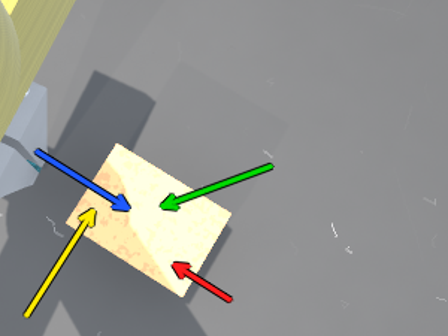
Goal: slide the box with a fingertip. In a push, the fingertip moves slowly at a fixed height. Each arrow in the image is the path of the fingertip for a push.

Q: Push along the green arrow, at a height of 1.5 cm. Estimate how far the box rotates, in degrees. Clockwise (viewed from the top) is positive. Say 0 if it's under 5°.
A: 0
